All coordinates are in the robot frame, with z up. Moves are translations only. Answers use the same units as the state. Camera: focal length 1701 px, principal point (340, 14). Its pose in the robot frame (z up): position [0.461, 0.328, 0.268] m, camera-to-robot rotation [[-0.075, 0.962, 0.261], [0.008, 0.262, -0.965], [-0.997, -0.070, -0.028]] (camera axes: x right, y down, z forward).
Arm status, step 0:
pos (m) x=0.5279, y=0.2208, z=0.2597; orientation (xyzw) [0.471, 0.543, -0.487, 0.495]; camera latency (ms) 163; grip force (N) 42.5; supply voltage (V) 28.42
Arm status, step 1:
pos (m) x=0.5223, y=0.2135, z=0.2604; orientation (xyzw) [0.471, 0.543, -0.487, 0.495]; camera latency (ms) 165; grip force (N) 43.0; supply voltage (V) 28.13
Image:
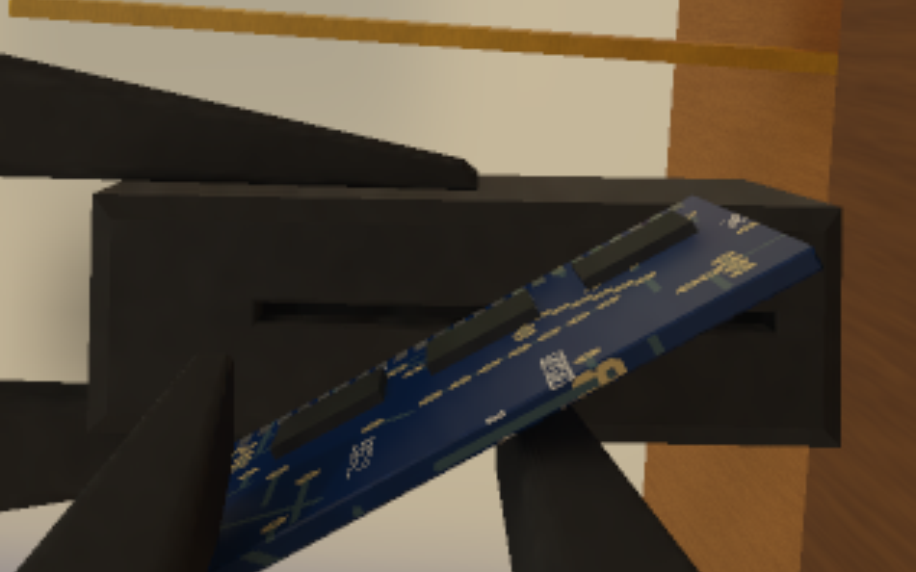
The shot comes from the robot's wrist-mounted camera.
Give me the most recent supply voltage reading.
28.13 V
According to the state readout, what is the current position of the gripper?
x=0.5223, y=0.2135, z=0.2604
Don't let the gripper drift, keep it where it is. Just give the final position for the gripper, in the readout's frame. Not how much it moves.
x=0.5223, y=0.2135, z=0.2604
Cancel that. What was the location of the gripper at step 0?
x=0.5279, y=0.2208, z=0.2597
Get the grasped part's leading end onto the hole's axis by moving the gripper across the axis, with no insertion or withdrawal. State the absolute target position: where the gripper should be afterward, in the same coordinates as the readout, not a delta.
x=0.5218, y=0.2137, z=0.2538
